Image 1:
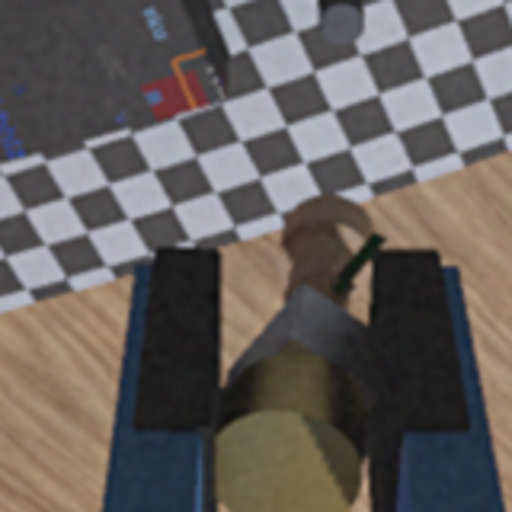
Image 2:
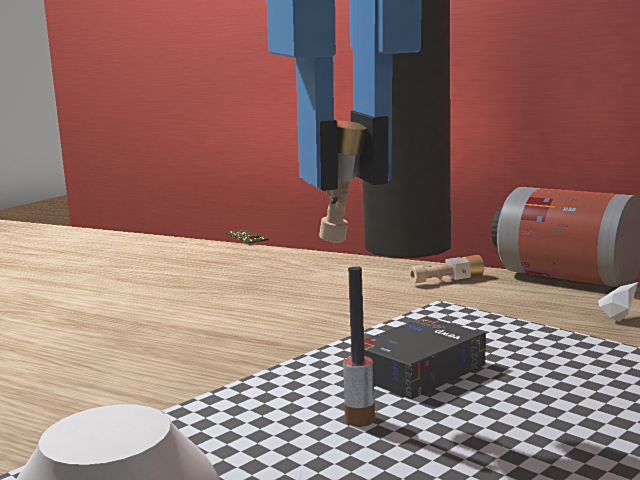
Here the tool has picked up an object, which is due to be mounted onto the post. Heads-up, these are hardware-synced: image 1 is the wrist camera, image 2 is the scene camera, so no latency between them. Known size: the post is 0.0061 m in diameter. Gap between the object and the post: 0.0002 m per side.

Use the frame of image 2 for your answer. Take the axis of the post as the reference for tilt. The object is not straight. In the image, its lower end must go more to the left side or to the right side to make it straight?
right
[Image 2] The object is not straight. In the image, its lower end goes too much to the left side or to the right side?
left
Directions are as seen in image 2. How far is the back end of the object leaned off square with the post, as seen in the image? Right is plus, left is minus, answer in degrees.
10°
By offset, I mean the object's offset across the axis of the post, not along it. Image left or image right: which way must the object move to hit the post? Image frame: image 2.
Image right
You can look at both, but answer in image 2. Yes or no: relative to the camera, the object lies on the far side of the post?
Yes
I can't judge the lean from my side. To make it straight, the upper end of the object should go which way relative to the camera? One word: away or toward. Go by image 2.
away
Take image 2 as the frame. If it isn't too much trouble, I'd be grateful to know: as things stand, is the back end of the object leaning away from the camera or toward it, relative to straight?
Toward
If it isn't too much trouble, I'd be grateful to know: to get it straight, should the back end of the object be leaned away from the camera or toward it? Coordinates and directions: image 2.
Away
